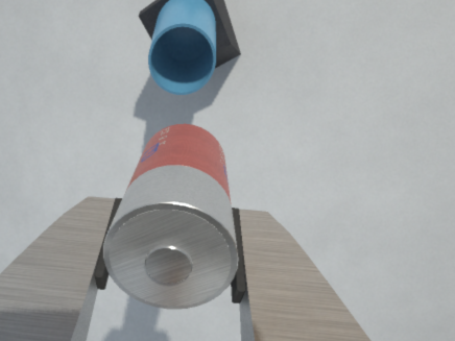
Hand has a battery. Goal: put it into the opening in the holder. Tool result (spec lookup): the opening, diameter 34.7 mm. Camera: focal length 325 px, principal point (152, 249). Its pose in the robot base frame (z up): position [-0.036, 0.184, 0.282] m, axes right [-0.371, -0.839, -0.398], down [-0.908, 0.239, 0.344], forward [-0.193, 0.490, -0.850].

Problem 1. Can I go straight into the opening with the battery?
Not yet. Swing the battery's rear end 18° further from the camera, pivoting on its tip. Shift the battery 5.3 mm to the left and 1.5 mm further from the camera. Then slide it straight in.
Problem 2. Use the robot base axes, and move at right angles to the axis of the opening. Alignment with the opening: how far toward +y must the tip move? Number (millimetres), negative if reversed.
+5.2
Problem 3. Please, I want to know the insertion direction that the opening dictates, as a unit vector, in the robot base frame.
[0.58, 0.00, -0.81]
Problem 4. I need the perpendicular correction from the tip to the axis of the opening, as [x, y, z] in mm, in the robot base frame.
[1.4, 5.2, 1.0]
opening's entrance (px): (181, 62)
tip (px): (182, 166)
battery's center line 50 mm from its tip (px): (172, 237)
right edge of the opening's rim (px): (212, 64)
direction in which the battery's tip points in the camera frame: [0.13, -0.59, 0.80]
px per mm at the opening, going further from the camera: 1.9
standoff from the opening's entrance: 89.1 mm
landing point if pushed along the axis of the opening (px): (191, 60)
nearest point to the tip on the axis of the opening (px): (168, 168)
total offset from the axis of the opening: 5.5 mm
